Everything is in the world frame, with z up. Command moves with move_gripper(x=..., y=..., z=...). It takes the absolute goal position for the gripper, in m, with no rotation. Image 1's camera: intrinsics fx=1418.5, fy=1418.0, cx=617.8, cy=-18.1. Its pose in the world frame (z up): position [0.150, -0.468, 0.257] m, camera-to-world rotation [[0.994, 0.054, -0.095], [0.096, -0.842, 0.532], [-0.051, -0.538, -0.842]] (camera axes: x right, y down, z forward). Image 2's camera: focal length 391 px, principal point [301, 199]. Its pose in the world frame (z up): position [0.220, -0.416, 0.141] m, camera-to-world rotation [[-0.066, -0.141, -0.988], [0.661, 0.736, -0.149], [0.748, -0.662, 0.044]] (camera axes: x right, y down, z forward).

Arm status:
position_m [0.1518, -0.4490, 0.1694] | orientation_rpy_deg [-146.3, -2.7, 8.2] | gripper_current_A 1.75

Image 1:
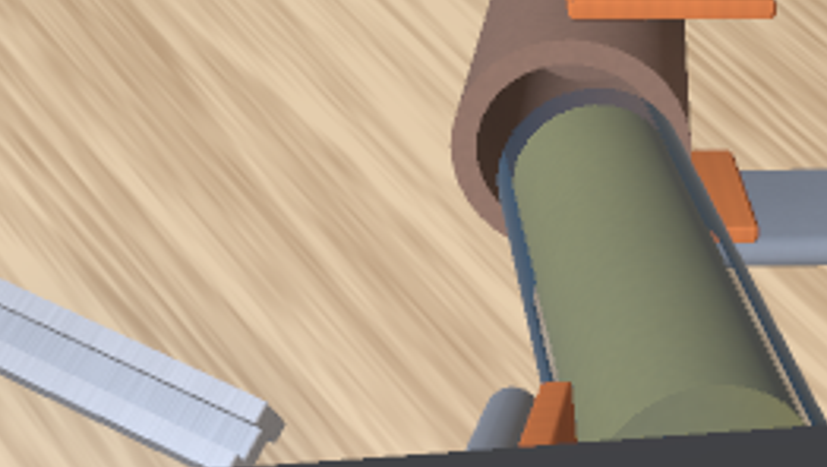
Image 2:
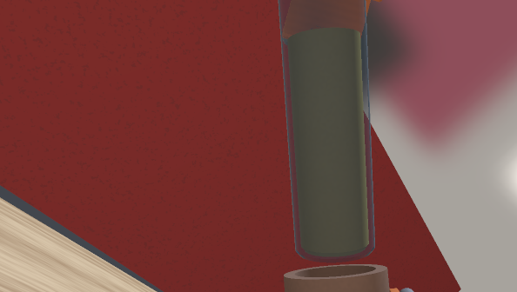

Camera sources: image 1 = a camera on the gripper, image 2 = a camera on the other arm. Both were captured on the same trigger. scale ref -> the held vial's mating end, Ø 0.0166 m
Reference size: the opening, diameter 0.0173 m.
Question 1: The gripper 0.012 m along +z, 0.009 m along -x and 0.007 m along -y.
move_gripper(x=0.1428, y=-0.4560, z=0.1814)
